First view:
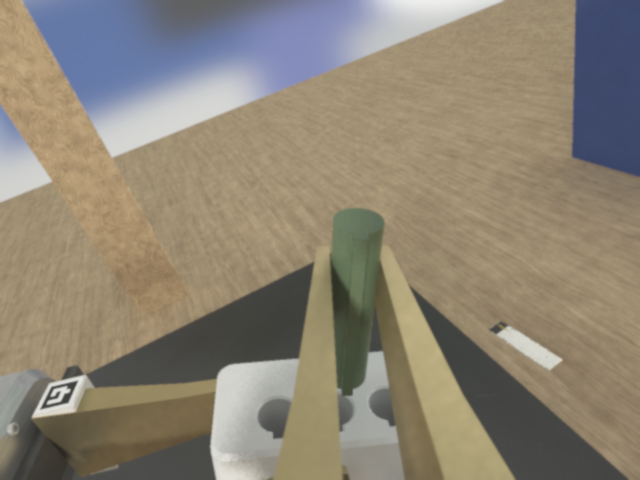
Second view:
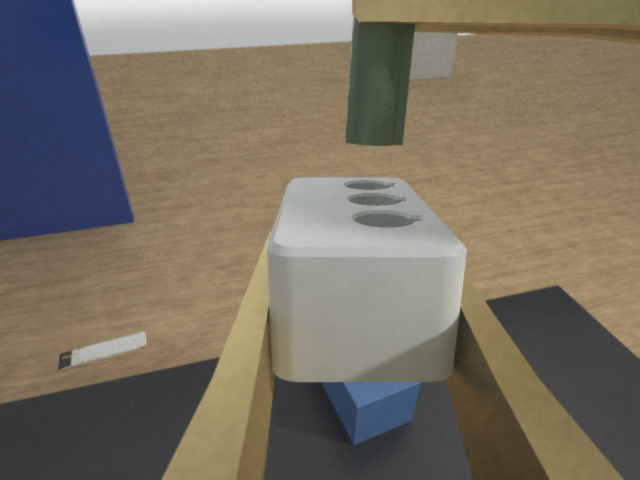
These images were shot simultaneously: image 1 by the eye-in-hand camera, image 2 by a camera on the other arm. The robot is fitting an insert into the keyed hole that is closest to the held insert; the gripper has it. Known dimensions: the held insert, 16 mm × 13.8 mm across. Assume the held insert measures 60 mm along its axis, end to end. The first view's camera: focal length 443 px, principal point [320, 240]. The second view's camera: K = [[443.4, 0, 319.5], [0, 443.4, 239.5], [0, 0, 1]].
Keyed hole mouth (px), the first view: [333, 407]
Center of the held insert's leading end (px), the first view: [345, 373]
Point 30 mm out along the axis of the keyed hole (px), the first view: [335, 344]
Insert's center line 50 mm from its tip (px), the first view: [356, 251]
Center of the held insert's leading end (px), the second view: [369, 143]
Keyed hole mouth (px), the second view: [374, 198]
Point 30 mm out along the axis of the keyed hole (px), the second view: [378, 87]
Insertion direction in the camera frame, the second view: [0.00, 0.95, 0.32]
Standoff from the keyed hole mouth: 15.1 mm
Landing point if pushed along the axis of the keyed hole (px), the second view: [367, 195]
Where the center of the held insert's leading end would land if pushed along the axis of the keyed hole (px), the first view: [344, 403]
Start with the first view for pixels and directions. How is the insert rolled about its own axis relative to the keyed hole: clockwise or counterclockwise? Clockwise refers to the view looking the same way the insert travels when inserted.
Clockwise
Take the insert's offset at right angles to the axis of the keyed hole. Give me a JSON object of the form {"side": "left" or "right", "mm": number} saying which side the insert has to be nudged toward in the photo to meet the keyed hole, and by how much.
{"side": "left", "mm": 3.5}
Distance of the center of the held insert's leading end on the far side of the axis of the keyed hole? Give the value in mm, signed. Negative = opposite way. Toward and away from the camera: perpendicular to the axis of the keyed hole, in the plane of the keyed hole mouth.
2.1
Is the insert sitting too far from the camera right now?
Yes
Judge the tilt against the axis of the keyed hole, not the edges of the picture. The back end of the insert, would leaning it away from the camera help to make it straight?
Yes
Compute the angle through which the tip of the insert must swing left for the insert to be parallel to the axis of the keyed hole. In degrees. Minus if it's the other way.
-1
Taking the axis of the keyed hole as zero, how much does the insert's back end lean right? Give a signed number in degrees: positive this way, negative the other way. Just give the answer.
1
